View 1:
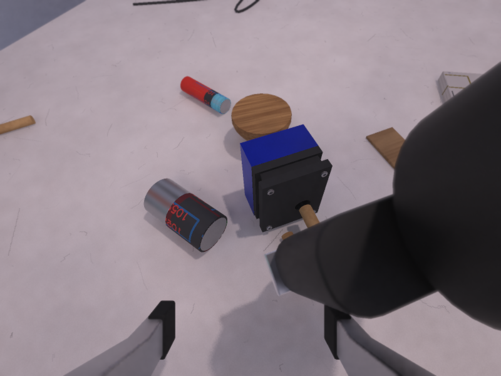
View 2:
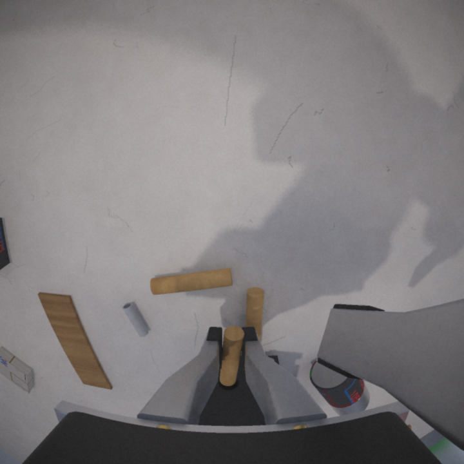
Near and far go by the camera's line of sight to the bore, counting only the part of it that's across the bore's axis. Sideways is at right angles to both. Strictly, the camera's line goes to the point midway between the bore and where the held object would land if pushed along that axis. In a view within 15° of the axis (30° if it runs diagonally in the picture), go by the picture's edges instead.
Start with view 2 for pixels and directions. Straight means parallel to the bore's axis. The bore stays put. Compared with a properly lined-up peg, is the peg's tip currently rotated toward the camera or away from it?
The tip is rotated 6° away from the camera.
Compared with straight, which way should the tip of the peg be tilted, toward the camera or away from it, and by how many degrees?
Toward the camera, 6°
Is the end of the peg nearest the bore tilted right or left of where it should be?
left
